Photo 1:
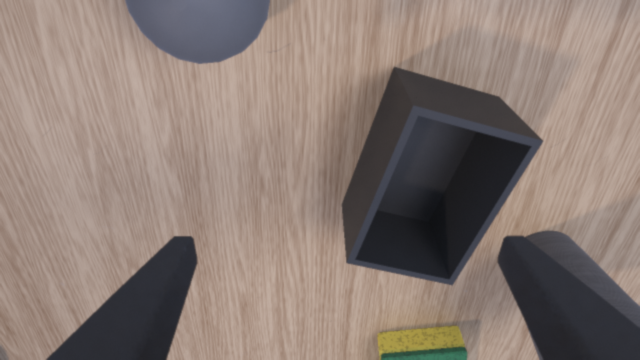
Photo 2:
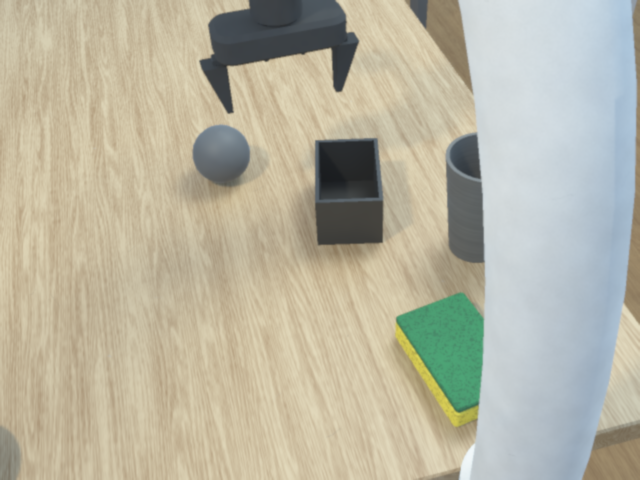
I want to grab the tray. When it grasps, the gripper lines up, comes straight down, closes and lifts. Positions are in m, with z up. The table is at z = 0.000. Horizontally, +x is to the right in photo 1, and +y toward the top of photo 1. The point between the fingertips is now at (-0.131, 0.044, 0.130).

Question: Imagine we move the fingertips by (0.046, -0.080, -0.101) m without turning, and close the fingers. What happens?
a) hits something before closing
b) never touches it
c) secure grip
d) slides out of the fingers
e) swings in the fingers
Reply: c
